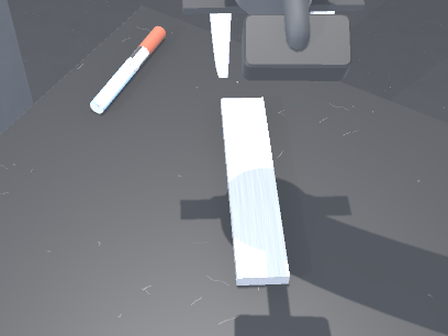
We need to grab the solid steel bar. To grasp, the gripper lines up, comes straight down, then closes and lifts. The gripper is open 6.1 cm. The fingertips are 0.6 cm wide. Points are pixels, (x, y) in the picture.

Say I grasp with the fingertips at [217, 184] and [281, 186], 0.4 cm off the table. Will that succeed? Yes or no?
Yes
